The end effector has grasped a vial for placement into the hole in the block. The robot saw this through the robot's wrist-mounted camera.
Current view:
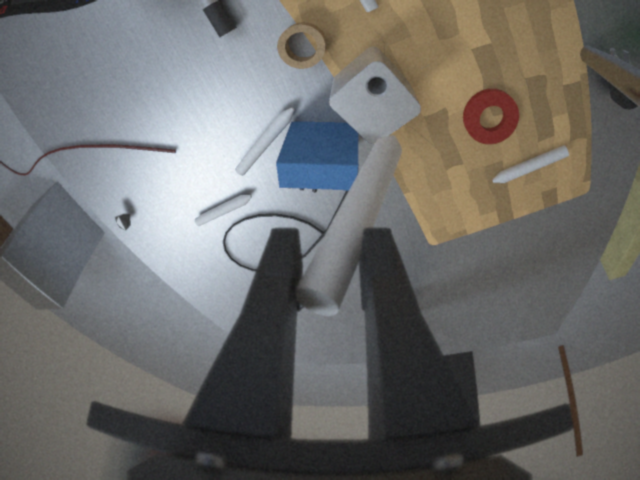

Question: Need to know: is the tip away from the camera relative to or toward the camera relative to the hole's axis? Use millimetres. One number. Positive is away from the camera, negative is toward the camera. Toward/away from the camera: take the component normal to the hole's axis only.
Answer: -0.4
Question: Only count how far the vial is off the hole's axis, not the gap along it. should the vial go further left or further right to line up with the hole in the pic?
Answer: further left
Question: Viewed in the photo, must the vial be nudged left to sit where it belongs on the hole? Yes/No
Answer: Yes
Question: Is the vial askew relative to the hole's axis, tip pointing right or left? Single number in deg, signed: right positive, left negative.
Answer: +17
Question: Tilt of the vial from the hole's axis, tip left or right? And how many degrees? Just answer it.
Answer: right, 17°
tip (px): x=393, y=138
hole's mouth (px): x=377, y=86
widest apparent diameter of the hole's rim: 20 px
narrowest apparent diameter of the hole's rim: 18 px
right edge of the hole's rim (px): x=386, y=84
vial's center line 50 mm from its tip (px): x=357, y=214
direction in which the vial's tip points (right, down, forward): [0.38, -0.70, 0.60]
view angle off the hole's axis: 20°
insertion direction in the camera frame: [0.08, -0.75, 0.65]
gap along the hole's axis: 67.5 mm
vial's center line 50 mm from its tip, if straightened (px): x=408, y=222
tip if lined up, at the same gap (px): x=387, y=139
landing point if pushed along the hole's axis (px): x=381, y=85
